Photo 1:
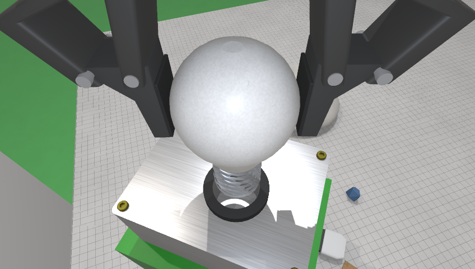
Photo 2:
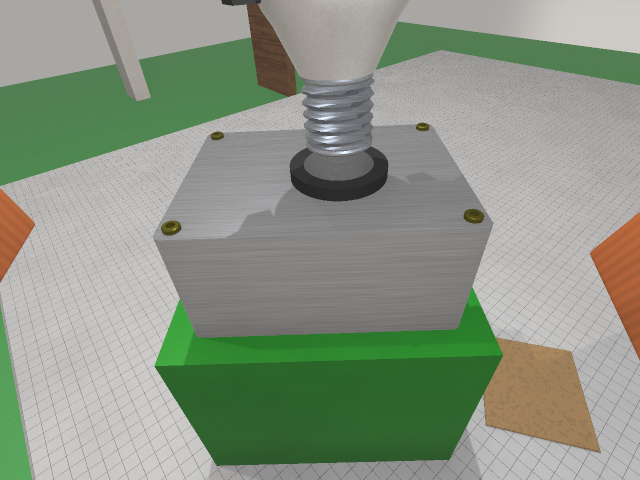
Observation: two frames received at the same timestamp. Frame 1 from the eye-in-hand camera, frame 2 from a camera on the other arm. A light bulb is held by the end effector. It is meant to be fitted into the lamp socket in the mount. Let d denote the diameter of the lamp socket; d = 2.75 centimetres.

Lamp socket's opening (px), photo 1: (236, 185)
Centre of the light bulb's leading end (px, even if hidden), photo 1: (237, 178)
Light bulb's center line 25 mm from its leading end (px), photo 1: (236, 151)
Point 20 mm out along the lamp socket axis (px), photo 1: (235, 168)
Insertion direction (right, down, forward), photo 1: [0.02, 0.60, 0.80]
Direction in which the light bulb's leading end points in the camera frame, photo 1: [0.02, 0.65, 0.76]
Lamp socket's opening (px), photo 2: (338, 162)
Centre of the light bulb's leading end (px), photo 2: (339, 144)
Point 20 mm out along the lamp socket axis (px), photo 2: (338, 112)
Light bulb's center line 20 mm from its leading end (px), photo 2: (337, 89)
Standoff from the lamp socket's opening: 7 mm
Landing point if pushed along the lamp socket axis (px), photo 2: (339, 160)
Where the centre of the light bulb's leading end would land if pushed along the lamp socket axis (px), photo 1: (237, 183)
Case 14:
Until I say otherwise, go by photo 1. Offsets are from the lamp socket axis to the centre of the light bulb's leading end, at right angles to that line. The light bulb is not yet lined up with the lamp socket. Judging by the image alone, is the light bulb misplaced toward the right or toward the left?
Toward the right
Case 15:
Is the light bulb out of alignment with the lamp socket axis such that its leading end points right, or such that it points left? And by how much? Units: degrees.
0 deg
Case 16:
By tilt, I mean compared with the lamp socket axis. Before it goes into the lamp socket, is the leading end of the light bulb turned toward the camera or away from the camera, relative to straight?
toward
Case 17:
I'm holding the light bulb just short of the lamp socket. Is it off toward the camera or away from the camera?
It's off away from the camera.
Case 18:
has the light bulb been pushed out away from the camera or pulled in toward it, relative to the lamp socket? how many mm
pushed out away from the camera, 1 mm
